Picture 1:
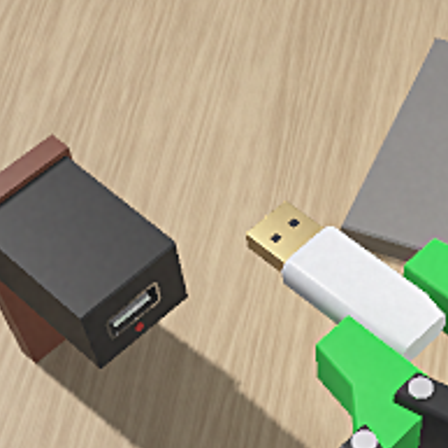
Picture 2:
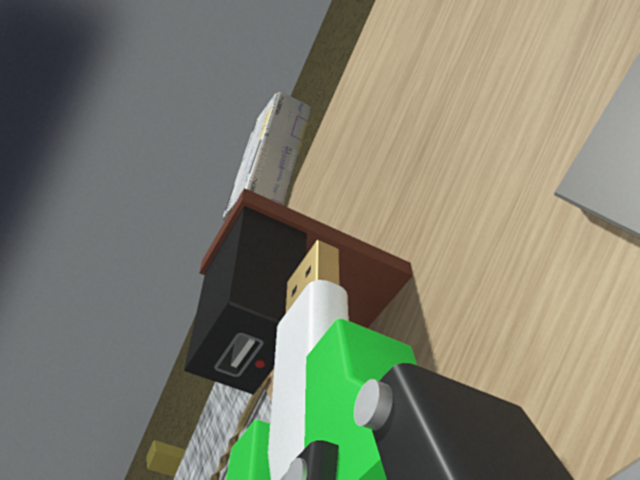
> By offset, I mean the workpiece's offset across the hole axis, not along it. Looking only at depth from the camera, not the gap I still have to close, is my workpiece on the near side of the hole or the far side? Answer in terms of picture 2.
It's on the near side.
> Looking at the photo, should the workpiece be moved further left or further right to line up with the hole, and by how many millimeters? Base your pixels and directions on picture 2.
Further left, 13 mm
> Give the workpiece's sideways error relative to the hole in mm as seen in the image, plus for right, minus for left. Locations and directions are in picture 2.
+13 mm
